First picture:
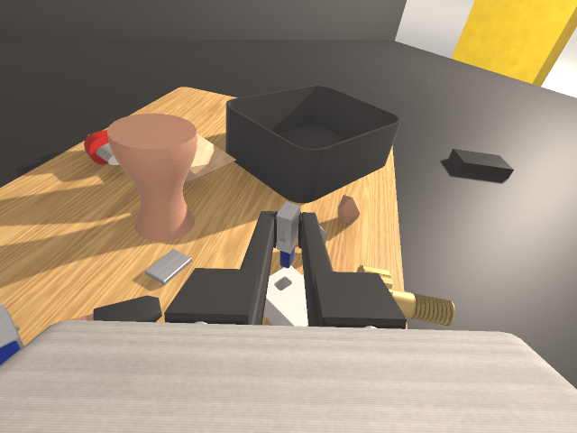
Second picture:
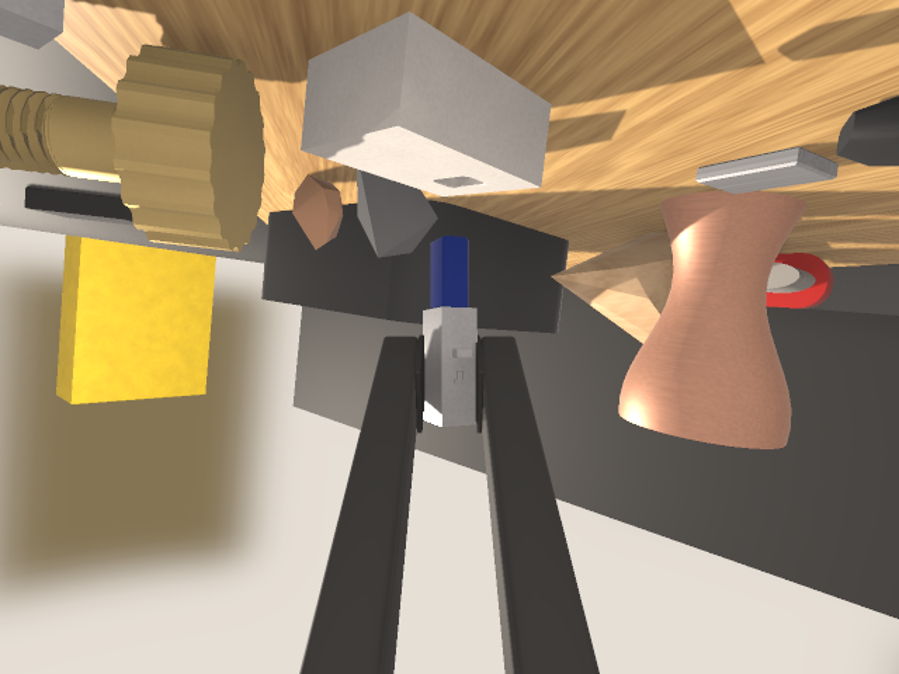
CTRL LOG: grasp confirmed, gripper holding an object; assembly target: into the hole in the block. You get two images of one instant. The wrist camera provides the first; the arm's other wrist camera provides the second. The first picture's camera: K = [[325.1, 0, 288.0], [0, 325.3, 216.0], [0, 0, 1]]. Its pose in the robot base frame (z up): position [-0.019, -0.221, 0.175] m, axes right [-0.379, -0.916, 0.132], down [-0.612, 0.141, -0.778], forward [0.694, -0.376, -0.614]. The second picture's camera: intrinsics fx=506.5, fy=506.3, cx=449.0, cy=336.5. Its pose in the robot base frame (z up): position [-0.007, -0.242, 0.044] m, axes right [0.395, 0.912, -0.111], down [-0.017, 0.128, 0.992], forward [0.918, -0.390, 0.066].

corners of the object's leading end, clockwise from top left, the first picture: [285, 254], [294, 257], [288, 268], [279, 265]
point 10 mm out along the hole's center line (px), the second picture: [454, 228]
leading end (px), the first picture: [287, 261]
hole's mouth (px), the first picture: [282, 283]
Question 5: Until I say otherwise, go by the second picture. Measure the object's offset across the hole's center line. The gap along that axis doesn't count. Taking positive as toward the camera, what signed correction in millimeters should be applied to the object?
+7 mm
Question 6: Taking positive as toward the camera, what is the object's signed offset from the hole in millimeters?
-7 mm
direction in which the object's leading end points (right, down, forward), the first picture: [-0.02, 0.73, 0.69]
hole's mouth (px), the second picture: [459, 182]
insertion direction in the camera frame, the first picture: [-0.13, 0.78, 0.61]
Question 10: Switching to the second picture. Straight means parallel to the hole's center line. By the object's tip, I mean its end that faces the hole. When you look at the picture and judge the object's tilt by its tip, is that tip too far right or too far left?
The tip is too far left.
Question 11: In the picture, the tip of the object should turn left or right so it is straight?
right
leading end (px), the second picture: [448, 240]
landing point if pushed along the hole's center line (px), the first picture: [284, 274]
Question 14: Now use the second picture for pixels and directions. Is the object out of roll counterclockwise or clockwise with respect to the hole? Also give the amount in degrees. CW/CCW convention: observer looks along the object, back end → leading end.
24° counterclockwise
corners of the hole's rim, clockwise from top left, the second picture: [431, 180], [466, 176], [488, 184], [453, 188]
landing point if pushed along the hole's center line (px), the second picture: [454, 189]
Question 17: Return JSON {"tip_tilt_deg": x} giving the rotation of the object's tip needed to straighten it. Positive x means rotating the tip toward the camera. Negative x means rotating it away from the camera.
{"tip_tilt_deg": 5}
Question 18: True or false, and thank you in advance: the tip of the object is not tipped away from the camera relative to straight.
False
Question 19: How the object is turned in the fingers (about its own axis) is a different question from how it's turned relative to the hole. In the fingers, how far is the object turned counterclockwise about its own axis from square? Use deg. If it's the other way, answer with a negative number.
-23
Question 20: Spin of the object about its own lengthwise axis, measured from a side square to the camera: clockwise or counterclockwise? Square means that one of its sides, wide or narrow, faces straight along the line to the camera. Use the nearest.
clockwise
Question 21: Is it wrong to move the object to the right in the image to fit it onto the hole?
No
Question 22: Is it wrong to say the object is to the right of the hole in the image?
Yes
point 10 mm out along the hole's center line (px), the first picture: [284, 272]
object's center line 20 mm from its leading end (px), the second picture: [448, 324]
